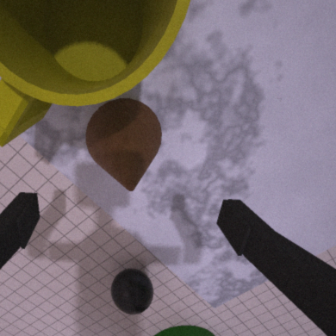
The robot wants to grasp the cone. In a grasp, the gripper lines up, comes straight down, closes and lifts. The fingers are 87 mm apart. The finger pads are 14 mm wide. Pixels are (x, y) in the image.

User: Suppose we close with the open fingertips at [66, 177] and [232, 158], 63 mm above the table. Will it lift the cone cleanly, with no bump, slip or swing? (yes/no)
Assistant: yes
